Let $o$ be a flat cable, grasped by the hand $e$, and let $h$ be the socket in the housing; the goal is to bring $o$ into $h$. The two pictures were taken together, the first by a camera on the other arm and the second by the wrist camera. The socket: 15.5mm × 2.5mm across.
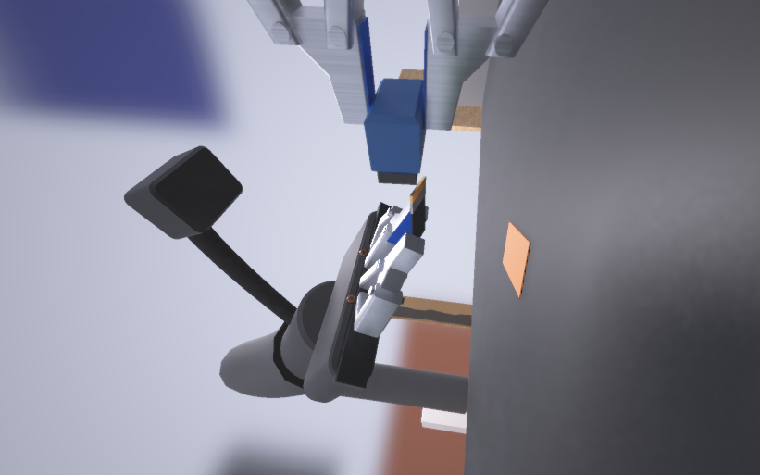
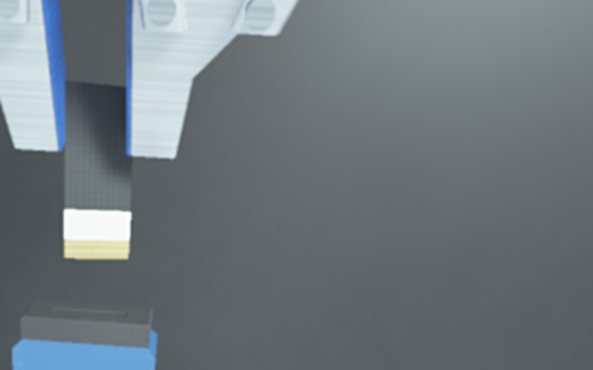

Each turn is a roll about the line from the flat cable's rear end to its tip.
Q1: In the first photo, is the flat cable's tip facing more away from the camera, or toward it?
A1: toward

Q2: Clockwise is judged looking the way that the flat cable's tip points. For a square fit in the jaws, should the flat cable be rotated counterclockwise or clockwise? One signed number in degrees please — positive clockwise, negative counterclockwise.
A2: +19

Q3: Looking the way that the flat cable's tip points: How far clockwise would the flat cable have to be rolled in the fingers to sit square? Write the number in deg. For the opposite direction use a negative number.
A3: +19
